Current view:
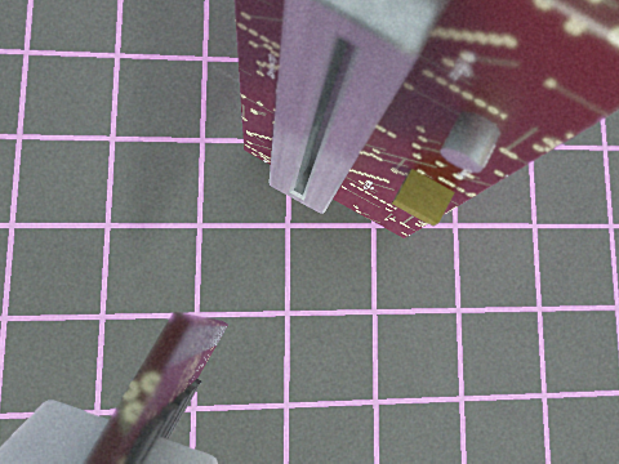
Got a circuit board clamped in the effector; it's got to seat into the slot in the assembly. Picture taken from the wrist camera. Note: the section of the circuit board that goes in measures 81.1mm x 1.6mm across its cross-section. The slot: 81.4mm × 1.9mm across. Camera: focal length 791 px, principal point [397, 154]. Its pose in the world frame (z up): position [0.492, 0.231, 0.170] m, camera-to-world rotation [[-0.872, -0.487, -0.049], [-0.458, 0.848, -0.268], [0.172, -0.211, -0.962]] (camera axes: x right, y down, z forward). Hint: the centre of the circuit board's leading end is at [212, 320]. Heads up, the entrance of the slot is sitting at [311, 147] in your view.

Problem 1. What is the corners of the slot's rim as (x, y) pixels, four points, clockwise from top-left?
[333, 42], [352, 53], [301, 197], [292, 191]

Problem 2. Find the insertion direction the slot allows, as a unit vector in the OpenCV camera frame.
[0.46, -0.85, 0.27]

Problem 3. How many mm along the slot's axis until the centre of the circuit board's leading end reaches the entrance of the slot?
25.8 mm

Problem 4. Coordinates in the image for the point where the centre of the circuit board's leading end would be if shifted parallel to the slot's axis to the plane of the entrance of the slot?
[311, 147]

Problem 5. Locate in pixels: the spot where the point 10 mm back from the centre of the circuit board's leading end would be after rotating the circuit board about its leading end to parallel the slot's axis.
[169, 394]

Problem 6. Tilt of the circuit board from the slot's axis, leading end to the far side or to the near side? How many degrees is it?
0 degrees

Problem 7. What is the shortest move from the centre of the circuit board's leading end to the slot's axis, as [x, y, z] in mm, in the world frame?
[0.0, 0.0, 0.0]

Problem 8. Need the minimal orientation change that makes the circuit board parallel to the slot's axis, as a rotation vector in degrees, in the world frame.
[0, 0, 0]

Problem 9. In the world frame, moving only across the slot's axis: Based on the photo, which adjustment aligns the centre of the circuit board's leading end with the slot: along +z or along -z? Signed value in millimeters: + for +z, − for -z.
0.0

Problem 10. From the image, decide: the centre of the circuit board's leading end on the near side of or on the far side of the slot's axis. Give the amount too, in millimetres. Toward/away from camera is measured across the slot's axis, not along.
0.0 mm
